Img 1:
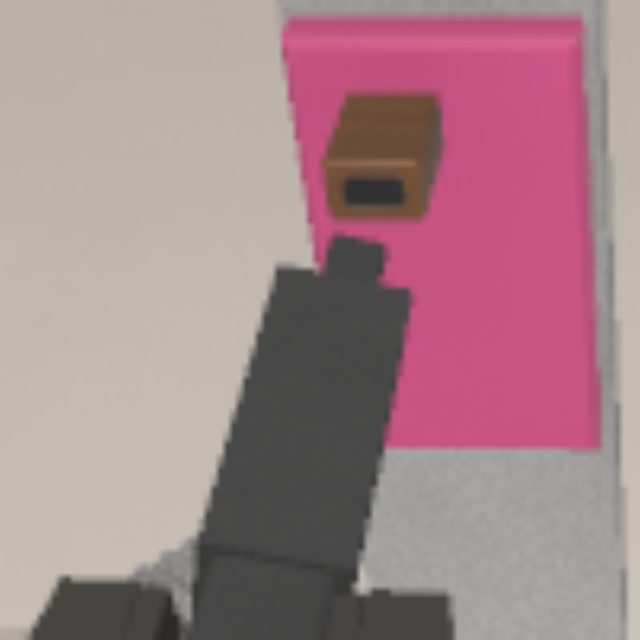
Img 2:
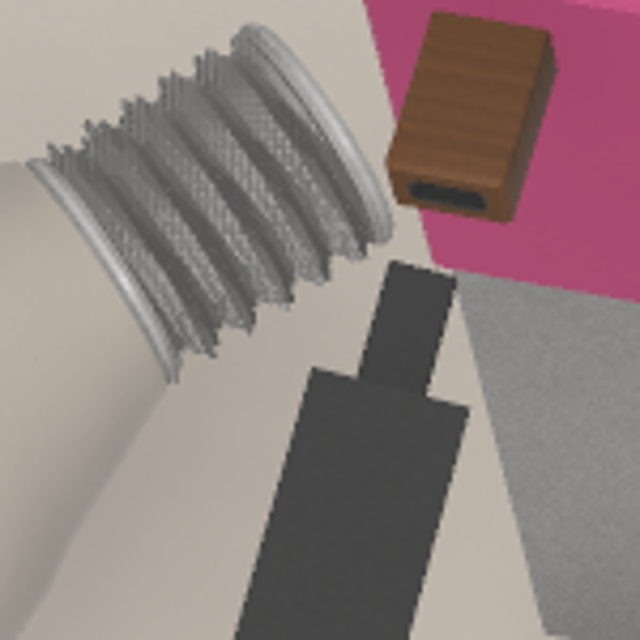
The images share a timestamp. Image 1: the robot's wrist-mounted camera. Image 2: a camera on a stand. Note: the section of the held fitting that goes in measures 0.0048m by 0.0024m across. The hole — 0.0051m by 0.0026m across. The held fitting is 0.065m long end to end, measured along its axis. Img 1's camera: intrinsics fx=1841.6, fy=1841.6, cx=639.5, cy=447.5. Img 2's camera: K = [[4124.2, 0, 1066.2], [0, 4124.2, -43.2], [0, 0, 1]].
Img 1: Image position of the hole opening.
[373, 192]

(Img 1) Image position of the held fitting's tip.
[358, 248]

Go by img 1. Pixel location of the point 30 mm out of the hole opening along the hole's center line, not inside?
[306, 403]

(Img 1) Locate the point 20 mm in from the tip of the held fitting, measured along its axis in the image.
[318, 412]

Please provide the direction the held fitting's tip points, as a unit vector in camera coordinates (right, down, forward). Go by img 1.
[0.05, -0.70, 0.71]

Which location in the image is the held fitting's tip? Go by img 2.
[422, 273]

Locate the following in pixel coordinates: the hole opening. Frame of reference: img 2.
[447, 196]

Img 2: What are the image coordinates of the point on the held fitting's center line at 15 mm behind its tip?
[364, 481]

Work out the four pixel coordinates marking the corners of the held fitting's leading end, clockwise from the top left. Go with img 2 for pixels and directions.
[389, 258], [459, 277], [455, 287], [386, 269]

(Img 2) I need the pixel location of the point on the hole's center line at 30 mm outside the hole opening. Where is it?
[322, 602]

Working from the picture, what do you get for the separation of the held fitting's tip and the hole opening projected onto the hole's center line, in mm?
5

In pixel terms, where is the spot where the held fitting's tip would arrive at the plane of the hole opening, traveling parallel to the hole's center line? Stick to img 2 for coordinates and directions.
[441, 213]

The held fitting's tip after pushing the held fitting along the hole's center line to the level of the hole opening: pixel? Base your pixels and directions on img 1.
[367, 219]

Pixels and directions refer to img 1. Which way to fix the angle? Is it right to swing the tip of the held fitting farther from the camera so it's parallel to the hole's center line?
yes

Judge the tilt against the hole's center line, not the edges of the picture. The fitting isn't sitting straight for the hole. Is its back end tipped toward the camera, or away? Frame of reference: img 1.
Away

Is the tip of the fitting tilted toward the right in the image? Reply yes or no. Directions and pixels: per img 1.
no

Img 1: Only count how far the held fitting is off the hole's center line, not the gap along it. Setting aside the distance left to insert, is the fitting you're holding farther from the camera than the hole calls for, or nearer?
Farther

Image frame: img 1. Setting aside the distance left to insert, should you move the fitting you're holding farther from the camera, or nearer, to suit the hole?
Nearer

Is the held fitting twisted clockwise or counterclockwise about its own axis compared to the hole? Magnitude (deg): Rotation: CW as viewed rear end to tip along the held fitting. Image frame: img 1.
Hard to tell from this view: probably between 42° clockwise and 10° clockwise. I'd look again from closer, or from another side.

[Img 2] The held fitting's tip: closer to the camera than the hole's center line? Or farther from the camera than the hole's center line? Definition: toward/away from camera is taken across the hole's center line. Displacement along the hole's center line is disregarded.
farther

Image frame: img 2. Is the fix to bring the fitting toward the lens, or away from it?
Toward the lens, 3 mm.
